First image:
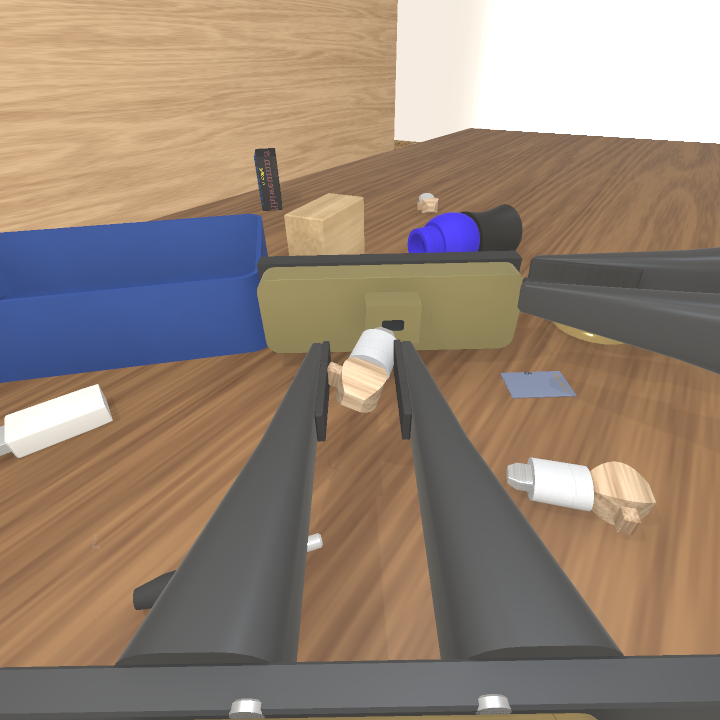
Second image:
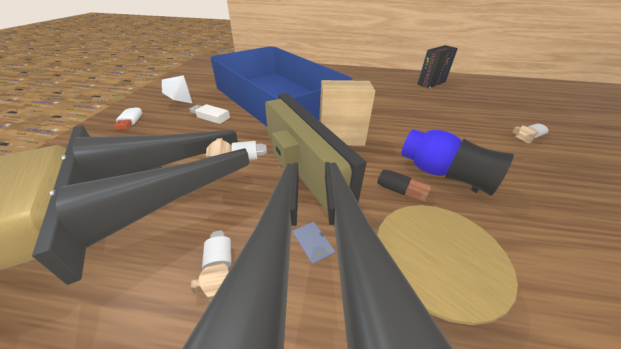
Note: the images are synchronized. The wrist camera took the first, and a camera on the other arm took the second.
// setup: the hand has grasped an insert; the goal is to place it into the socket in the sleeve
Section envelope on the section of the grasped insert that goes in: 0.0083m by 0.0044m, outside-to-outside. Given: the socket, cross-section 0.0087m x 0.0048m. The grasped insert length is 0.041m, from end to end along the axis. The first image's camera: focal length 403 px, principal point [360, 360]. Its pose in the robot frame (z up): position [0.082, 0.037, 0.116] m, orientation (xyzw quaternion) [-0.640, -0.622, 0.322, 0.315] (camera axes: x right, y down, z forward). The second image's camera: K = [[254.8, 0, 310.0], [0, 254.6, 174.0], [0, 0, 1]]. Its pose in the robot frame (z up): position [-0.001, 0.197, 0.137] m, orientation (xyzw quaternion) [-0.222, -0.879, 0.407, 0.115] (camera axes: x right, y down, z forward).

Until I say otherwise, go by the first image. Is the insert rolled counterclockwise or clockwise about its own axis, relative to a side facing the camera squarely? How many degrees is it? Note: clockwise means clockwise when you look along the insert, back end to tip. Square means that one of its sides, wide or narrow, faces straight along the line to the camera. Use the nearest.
Counterclockwise, 5°

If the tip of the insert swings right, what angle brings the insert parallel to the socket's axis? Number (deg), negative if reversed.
-18

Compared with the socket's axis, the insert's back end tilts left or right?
Left

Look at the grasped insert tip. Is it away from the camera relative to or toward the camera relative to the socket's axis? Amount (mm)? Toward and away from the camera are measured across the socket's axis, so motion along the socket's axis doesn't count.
Toward, 2.5 mm

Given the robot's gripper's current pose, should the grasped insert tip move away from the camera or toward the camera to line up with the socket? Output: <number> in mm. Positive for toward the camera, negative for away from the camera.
-2.5

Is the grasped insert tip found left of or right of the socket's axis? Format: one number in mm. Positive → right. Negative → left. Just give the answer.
-3.3

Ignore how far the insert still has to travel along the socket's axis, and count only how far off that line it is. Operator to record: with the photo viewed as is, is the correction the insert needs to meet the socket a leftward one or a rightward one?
Rightward

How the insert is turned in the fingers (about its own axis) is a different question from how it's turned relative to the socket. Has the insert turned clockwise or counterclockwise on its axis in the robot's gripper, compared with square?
Clockwise

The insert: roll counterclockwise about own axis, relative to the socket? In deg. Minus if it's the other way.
-15

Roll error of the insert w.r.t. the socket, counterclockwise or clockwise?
Clockwise

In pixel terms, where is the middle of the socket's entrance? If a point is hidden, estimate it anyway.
[393, 325]

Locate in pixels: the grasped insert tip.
[385, 331]

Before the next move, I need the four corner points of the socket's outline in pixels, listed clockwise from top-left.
[382, 320], [404, 320], [403, 330], [382, 330]

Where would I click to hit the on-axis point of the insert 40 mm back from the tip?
[353, 399]

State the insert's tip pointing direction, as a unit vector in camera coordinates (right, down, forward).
[0.29, -0.58, 0.76]

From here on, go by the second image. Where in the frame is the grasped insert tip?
[266, 148]

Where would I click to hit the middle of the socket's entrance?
[278, 151]

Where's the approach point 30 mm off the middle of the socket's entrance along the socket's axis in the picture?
[238, 162]

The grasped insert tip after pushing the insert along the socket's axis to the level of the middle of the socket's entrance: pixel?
[276, 146]

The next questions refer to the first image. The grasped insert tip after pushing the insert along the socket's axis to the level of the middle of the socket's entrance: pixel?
[384, 321]
